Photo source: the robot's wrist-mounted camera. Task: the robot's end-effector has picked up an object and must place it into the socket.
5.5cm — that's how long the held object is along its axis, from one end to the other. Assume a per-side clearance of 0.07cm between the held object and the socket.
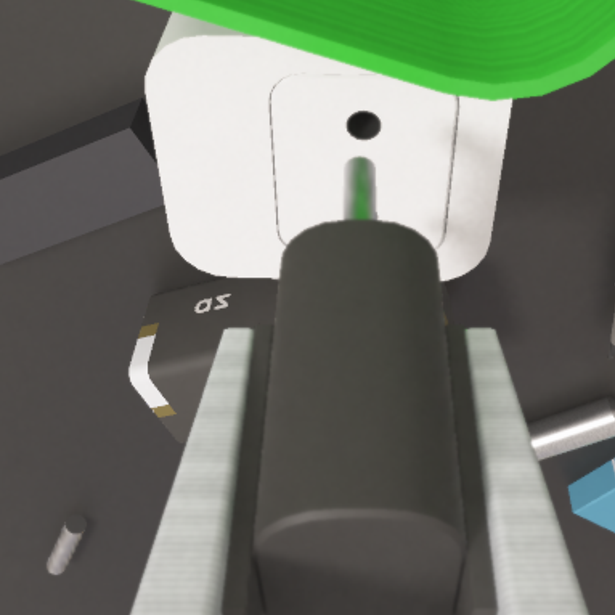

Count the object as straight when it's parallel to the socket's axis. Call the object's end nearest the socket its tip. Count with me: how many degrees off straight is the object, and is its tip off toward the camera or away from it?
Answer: 3 degrees, toward the camera.
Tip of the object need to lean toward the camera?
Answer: No
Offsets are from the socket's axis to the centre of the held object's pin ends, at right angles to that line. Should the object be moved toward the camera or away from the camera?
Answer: away from the camera
